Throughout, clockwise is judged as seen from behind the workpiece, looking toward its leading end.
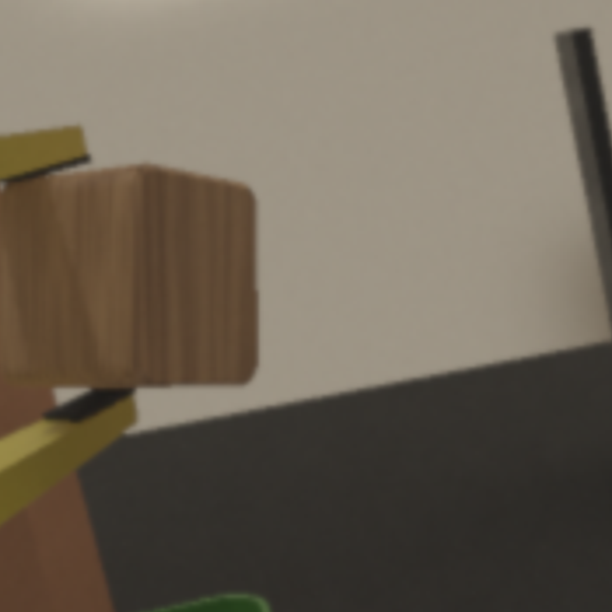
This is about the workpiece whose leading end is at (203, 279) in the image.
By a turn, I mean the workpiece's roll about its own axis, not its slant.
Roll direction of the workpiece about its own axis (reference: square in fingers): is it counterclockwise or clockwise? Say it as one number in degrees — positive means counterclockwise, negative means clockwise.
17
